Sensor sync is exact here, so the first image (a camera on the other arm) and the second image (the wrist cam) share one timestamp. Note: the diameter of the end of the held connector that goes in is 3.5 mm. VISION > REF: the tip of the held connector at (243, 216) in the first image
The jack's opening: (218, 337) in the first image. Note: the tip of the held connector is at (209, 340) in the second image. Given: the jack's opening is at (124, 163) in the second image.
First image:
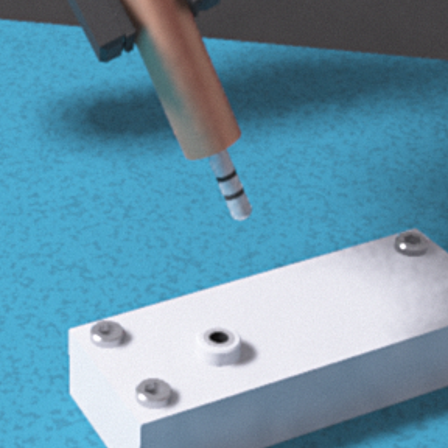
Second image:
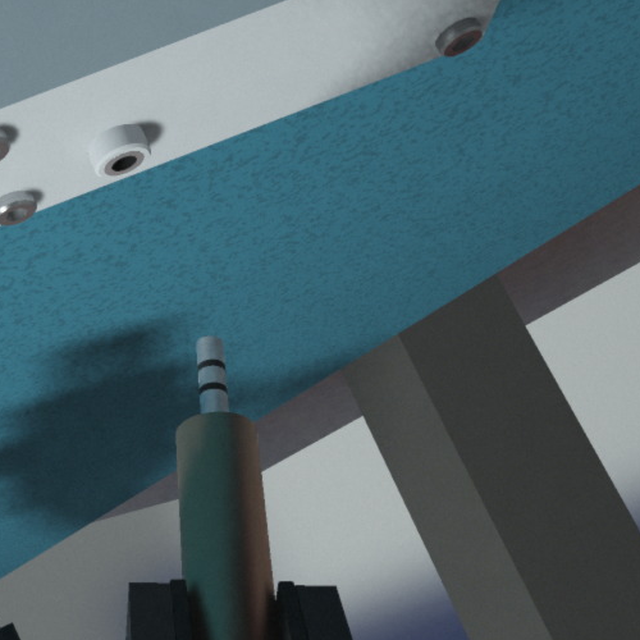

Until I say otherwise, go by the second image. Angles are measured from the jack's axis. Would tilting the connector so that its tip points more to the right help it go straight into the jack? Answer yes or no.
no

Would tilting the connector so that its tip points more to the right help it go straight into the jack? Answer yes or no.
no

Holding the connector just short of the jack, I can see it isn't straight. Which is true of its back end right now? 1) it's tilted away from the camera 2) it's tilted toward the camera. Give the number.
2

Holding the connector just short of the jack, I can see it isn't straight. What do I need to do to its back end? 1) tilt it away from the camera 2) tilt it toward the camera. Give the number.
1

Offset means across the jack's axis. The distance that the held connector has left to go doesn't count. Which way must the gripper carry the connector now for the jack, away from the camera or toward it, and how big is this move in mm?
Toward the camera, 2.2 mm.

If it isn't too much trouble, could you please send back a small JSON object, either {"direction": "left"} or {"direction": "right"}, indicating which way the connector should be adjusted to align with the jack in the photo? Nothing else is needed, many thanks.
{"direction": "left"}

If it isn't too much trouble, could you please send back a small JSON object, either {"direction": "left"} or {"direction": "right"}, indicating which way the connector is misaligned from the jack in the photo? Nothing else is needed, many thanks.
{"direction": "right"}

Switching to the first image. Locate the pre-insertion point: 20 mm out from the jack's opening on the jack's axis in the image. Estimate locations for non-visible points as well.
(227, 248)

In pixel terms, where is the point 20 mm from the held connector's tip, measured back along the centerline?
(199, 112)

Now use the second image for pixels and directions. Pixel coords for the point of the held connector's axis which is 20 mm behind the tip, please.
(219, 477)

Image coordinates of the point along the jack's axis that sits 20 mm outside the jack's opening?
(177, 289)

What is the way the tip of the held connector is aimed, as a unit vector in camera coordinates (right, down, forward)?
[0.00, -0.78, 0.63]

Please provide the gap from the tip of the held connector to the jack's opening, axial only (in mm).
27.5

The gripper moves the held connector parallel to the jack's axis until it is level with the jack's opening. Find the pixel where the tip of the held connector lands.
(134, 166)

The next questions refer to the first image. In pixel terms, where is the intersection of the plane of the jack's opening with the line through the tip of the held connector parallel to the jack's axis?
(231, 341)

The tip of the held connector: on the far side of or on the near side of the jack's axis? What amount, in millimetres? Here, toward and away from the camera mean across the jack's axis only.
1.0 mm to the near side

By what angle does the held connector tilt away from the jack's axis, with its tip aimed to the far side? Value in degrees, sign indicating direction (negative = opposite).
-7
